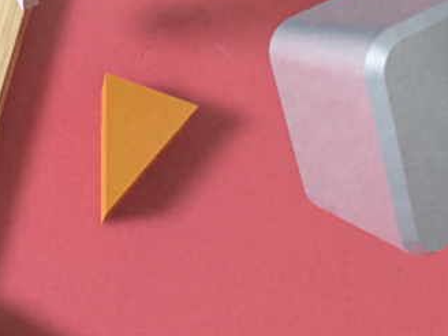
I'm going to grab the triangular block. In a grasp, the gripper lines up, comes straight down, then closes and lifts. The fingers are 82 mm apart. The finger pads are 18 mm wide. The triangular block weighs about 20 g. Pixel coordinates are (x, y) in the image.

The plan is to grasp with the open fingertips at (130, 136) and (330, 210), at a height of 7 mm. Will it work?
No
